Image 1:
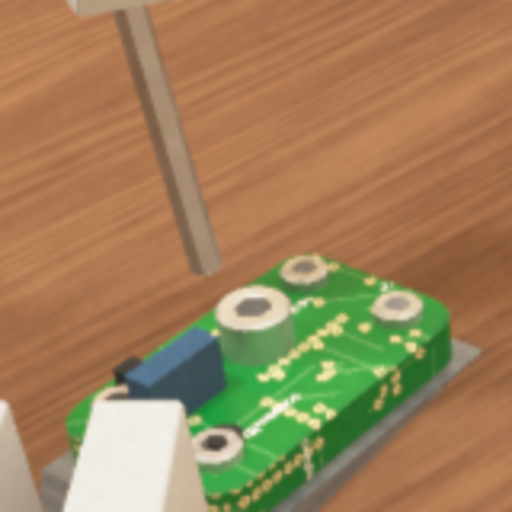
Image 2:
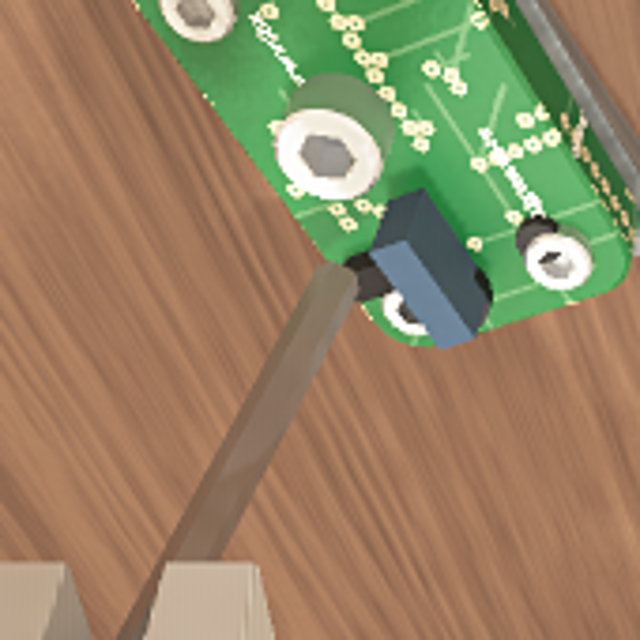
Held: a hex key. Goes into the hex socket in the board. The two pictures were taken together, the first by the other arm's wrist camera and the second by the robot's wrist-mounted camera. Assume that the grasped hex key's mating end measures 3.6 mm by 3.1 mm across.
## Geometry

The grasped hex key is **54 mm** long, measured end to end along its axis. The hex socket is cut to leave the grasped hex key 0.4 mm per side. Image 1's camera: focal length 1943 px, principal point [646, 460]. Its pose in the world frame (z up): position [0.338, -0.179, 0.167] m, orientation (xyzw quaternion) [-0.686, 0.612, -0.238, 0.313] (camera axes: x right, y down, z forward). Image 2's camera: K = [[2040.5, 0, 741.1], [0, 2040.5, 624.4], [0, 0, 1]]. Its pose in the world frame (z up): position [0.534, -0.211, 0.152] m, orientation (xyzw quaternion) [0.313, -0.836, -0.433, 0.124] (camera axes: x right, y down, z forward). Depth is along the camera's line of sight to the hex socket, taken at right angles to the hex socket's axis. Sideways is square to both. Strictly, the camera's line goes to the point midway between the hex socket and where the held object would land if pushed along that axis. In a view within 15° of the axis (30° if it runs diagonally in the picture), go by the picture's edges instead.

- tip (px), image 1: [207, 269]
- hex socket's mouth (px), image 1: [252, 305]
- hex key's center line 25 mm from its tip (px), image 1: [143, 52]
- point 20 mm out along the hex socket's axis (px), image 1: [228, 149]
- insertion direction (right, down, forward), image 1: [0.00, 0.78, 0.63]
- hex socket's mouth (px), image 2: [326, 158]
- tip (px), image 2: [339, 276]
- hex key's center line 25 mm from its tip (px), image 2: [211, 517]
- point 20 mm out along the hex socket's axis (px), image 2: [258, 326]
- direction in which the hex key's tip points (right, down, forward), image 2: [0.24, -0.77, 0.59]
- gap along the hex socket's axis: 7.9 mm
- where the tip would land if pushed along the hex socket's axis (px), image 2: [362, 213]
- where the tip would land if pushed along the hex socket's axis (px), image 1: [217, 328]

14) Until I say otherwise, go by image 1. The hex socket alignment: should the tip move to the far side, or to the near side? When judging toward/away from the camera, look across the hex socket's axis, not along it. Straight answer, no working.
far side

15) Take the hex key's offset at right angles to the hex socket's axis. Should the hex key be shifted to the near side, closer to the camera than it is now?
No

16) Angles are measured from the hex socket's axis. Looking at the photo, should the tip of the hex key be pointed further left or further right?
It should be pointed further left.

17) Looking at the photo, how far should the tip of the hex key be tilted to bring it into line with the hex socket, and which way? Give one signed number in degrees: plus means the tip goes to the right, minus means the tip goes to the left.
-6°

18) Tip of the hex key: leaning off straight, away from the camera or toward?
Toward

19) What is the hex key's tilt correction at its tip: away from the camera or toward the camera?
The tip needs 6° away from the camera.
